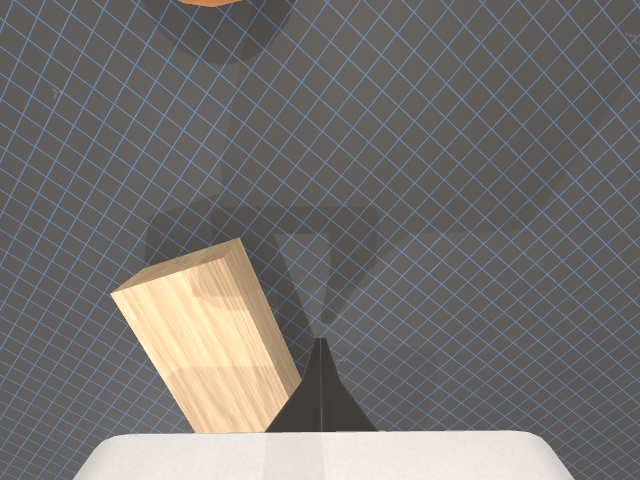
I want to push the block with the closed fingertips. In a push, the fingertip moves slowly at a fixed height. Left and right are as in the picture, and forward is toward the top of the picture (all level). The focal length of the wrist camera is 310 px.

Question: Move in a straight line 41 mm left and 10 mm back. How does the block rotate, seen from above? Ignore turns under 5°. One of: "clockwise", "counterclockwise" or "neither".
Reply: neither

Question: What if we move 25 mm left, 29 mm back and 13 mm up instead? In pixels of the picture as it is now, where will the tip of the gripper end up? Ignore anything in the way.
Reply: (269, 410)

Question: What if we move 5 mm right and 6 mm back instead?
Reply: (330, 352)
